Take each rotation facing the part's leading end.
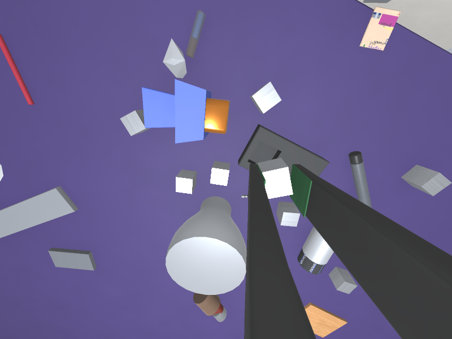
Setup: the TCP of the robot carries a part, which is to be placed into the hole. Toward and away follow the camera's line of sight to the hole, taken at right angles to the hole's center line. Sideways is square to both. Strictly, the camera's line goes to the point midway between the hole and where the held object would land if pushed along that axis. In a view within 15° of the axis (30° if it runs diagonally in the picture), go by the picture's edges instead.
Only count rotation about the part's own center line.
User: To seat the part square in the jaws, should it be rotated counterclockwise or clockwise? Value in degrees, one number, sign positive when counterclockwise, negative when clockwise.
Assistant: 15.9
